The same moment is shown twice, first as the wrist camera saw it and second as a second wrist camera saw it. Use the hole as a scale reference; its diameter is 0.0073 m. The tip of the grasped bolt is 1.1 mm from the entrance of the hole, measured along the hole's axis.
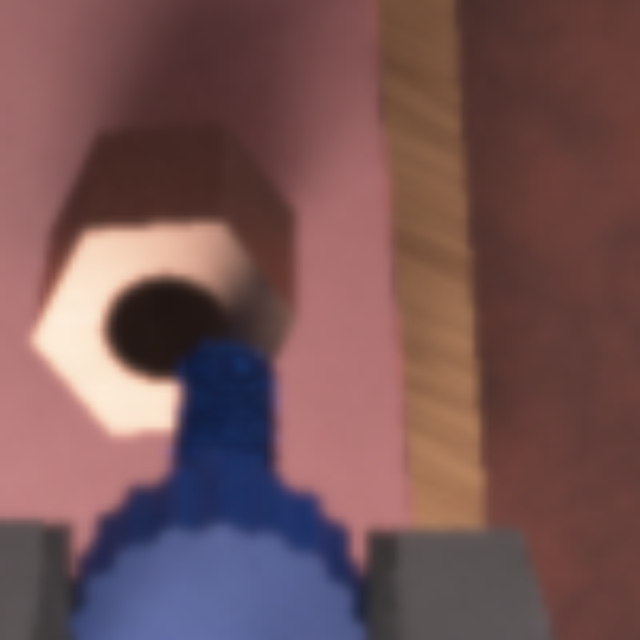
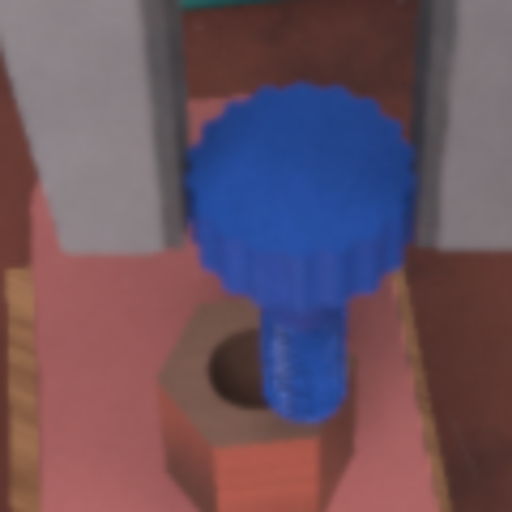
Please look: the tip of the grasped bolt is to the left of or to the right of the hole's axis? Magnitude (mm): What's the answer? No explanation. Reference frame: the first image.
3.6 mm right

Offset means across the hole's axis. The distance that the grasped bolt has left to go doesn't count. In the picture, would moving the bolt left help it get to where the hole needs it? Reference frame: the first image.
Yes

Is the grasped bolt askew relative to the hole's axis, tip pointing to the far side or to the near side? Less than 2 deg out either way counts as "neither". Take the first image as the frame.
neither

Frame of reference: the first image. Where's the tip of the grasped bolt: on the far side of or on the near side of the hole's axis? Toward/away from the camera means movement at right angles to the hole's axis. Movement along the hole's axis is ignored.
far side

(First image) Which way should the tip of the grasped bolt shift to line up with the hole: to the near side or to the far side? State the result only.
near side
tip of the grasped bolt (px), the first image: (227, 382)
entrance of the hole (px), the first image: (165, 329)
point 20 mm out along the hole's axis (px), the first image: (152, 534)
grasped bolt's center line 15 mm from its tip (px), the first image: (221, 536)
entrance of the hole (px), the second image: (256, 368)
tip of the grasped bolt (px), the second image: (305, 390)
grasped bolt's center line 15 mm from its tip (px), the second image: (302, 261)
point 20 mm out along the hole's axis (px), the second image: (249, 192)
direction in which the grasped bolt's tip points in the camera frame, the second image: [0.04, 0.64, 0.77]
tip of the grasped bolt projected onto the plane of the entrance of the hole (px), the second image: (305, 399)
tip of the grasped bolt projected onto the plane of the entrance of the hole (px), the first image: (228, 372)
